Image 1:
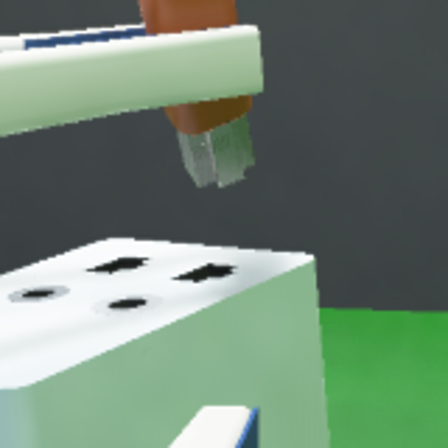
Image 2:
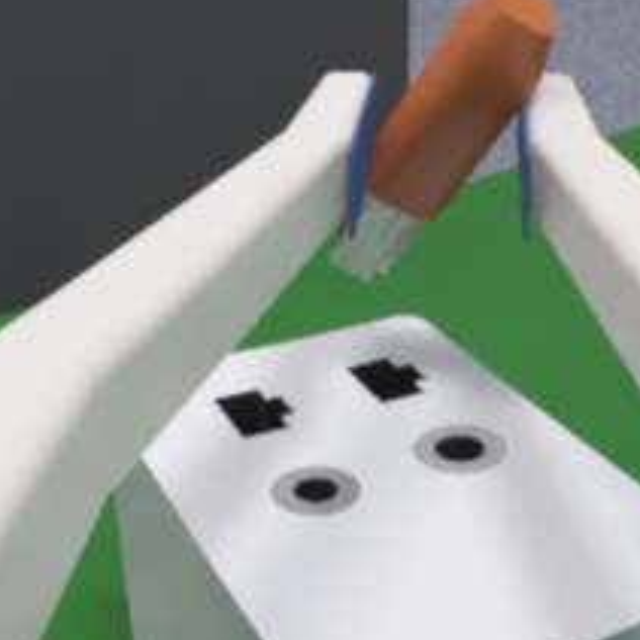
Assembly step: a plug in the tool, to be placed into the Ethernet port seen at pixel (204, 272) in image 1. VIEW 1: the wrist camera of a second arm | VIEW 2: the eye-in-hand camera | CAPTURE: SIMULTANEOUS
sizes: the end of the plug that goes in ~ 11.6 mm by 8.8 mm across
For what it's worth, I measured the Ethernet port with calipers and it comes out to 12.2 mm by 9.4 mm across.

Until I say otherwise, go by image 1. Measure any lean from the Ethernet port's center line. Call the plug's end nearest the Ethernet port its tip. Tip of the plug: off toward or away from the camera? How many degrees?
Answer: Away, 34.2°

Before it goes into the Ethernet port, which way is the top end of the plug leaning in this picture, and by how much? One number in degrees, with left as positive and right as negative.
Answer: 4.8°

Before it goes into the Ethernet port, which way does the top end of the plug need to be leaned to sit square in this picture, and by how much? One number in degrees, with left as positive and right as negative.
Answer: -4.8°

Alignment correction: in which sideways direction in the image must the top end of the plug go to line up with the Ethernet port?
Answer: Right

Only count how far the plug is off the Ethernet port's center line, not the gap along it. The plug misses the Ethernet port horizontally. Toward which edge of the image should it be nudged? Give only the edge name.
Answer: left

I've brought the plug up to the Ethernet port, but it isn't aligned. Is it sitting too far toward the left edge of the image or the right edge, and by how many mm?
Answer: The right edge, 4.9 mm

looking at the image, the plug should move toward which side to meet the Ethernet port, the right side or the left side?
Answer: the left side

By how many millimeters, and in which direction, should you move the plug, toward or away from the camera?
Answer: 6.8 mm toward the camera

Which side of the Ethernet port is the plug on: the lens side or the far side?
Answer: the far side

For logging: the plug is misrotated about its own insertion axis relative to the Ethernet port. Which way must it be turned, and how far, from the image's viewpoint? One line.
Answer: counterclockwise 32.2 degrees
